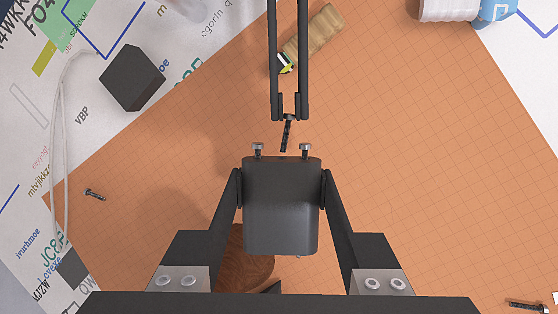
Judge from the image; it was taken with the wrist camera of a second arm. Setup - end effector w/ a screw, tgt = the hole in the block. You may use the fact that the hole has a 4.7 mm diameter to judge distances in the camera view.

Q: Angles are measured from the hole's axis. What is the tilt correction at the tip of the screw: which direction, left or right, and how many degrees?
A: Right, 10°

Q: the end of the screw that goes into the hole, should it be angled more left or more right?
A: right

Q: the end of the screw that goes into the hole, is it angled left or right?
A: left
